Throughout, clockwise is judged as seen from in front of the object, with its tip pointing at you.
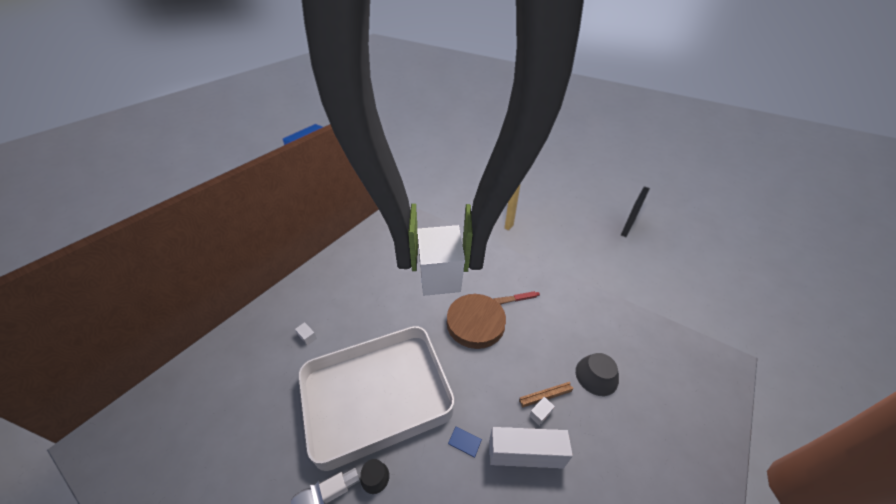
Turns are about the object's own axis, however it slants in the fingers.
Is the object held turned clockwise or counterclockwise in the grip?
clockwise
